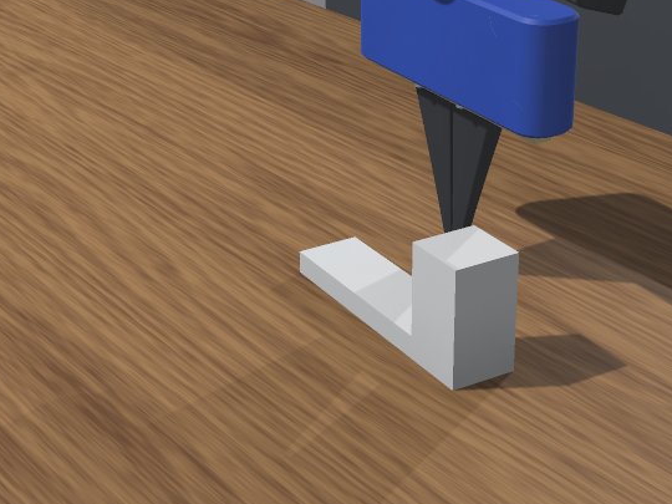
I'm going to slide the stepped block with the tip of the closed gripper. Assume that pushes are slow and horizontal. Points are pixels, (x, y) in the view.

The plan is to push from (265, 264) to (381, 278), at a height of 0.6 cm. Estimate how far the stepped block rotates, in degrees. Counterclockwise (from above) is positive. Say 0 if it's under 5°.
-21
